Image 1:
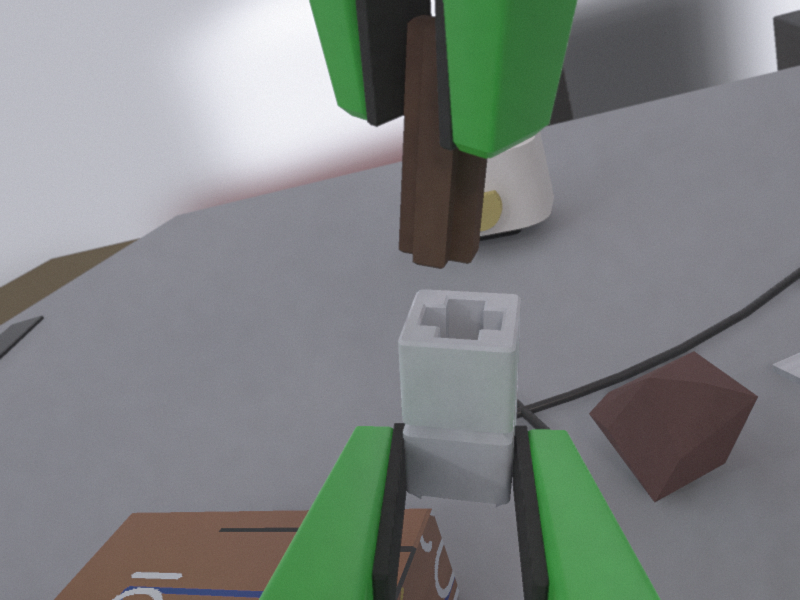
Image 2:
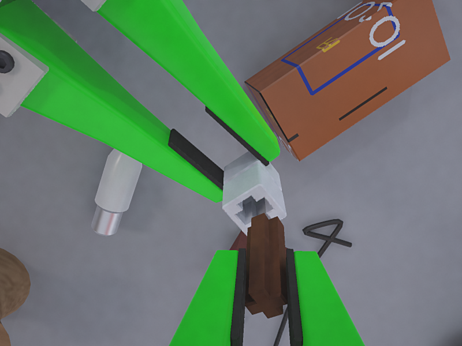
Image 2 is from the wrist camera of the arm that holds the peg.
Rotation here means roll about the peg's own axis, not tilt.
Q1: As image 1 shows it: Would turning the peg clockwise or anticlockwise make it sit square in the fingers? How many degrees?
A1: 27 degrees clockwise

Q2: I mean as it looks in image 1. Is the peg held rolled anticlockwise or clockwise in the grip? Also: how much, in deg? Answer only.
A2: 27 degrees anticlockwise

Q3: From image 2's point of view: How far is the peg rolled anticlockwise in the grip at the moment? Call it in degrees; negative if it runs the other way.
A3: 27

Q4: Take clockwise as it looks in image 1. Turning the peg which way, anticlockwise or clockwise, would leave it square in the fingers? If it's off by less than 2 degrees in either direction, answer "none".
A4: clockwise
